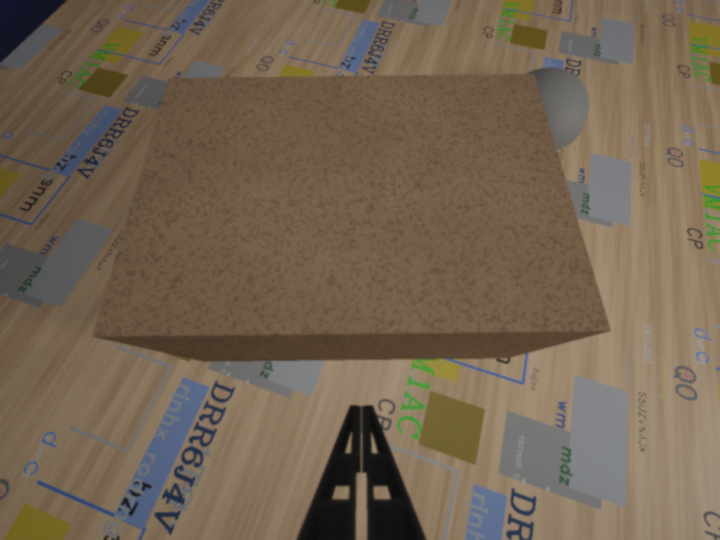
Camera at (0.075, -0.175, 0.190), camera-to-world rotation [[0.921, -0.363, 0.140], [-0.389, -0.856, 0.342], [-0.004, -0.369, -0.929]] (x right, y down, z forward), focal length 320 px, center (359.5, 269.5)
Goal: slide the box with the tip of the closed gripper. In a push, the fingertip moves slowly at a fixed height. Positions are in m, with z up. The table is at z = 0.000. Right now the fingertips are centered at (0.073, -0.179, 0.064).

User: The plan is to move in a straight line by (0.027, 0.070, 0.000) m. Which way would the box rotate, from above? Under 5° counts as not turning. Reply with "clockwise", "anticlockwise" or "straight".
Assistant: straight

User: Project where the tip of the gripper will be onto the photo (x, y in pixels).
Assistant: (355, 229)

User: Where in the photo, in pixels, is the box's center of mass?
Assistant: (353, 231)

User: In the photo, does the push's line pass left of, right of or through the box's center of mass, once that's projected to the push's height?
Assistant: Through it

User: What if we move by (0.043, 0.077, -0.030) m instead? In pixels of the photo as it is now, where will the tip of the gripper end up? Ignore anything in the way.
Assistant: (378, 234)

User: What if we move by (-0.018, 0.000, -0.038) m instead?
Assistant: (325, 425)

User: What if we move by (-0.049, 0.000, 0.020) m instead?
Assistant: (200, 489)

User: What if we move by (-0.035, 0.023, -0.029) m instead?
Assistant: (270, 390)

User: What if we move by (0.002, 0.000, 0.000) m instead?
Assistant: (365, 410)

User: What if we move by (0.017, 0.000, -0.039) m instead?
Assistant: (393, 394)
